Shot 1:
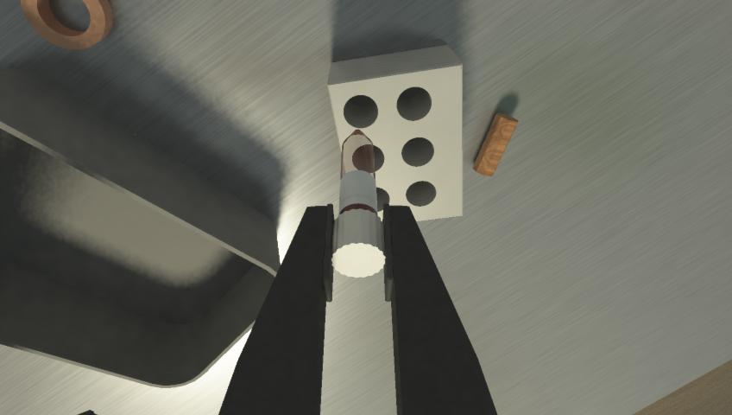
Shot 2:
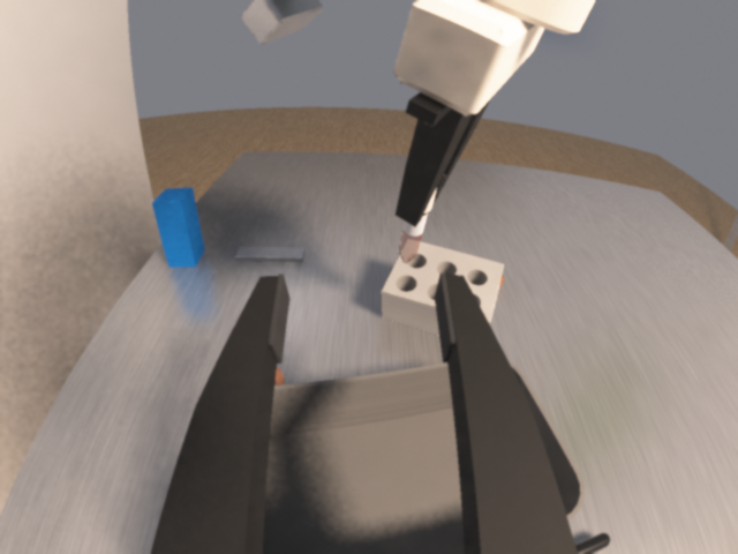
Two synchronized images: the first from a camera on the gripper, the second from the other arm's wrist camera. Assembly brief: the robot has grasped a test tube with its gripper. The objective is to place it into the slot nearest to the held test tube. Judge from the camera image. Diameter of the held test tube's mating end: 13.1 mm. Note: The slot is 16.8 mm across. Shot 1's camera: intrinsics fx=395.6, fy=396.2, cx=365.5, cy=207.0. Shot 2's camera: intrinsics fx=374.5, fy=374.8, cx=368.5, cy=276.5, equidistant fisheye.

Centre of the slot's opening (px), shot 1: (360, 112)
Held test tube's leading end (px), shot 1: (357, 132)
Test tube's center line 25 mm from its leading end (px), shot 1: (357, 168)
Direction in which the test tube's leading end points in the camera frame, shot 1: [-0.02, -0.68, 0.73]
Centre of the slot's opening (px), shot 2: (406, 283)
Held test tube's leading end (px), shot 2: (405, 262)
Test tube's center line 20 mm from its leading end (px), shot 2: (409, 243)
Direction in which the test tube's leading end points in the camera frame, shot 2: [-0.08, 0.60, 0.80]
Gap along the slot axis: 25 mm
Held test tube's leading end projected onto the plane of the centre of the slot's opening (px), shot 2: (404, 284)
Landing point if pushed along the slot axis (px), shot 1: (357, 110)
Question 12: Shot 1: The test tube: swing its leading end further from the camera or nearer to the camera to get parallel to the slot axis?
Further
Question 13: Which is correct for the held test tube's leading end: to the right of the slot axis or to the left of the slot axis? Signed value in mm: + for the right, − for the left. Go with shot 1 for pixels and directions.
-2
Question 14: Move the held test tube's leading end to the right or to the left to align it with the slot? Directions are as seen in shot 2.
Right
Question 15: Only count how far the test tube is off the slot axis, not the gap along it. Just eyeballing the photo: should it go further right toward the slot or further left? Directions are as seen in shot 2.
It should go further right.
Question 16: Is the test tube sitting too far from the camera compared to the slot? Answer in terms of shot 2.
No
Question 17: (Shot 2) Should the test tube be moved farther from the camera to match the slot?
Yes
